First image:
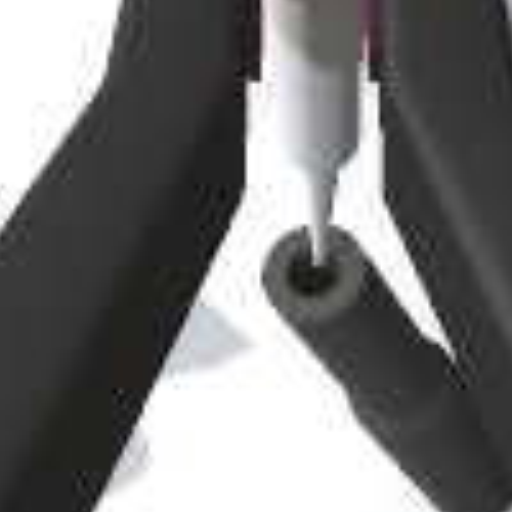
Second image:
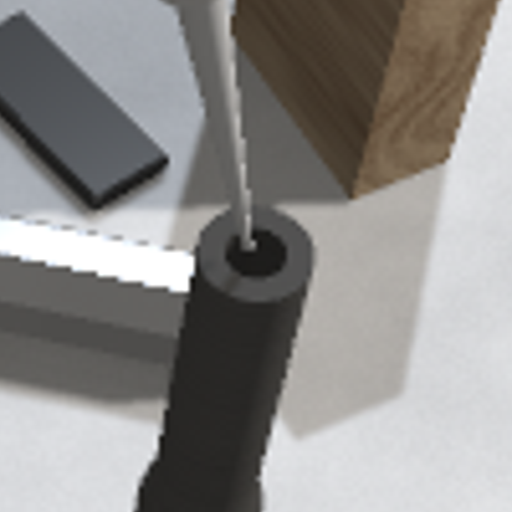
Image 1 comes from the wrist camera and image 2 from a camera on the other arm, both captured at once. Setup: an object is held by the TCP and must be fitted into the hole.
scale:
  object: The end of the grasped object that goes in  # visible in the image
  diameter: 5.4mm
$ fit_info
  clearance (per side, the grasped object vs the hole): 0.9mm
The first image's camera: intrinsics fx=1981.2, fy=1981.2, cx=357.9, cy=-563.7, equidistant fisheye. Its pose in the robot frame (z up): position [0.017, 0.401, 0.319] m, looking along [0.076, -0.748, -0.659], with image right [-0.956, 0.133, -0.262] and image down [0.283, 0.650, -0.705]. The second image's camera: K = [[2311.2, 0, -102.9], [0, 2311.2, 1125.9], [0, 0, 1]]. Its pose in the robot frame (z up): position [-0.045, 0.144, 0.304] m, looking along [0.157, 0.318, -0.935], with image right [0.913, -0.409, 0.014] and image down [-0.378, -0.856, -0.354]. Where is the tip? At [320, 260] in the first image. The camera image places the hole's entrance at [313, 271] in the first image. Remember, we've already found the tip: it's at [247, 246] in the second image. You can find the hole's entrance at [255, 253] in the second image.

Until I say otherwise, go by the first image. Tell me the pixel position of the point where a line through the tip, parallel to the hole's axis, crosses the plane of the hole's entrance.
[324, 266]

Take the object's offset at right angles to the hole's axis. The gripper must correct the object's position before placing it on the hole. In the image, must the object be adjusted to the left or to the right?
To the left

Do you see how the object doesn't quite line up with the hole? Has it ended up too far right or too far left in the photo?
It's ended up too far right.

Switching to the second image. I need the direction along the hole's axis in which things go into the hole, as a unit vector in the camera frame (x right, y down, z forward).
[-0.01, 0.35, 0.94]

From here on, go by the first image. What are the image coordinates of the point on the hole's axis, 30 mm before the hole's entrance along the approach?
[238, 173]

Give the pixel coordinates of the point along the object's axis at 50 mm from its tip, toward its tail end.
[317, 96]

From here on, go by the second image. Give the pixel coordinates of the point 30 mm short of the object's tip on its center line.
[209, 46]

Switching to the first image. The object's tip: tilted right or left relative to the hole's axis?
left

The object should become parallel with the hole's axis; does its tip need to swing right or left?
right

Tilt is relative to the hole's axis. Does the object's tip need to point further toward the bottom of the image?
Yes

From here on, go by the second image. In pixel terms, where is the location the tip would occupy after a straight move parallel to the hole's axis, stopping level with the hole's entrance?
[245, 259]

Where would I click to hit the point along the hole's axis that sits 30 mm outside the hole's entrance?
[303, 42]

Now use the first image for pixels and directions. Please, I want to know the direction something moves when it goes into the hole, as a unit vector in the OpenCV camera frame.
[0.26, 0.70, 0.66]
